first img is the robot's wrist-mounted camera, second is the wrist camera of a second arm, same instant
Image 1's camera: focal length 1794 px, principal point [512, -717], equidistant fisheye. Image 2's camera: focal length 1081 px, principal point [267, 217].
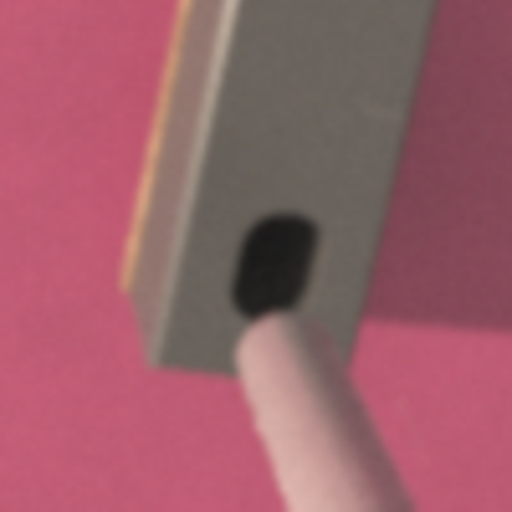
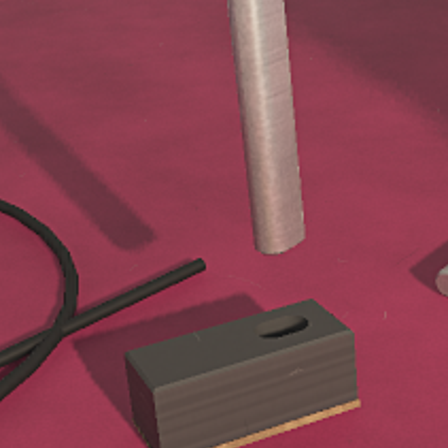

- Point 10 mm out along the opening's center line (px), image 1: [298, 315]
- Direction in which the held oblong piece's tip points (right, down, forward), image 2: [0.10, 0.92, 0.38]
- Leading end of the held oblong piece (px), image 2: [280, 244]
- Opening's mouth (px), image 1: [278, 270]
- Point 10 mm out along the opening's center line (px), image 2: [278, 287]
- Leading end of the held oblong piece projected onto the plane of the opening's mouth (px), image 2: [287, 331]

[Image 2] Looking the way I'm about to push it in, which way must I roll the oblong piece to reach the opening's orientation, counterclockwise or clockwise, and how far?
Clockwise, 26°.

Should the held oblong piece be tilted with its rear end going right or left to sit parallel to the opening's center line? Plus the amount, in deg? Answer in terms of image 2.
1 degree right

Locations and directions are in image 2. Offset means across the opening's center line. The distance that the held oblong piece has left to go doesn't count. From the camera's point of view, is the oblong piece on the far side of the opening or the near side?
The near side

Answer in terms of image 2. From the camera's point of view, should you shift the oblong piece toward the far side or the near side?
The far side
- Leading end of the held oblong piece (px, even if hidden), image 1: [292, 372]
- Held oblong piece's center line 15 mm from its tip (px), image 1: [328, 455]
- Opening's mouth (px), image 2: [281, 326]
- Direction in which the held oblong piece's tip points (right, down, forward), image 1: [-0.30, 0.10, 0.95]
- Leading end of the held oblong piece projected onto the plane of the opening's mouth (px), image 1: [250, 268]

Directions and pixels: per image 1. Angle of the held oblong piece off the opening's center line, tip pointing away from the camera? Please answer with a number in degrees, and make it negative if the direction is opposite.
1
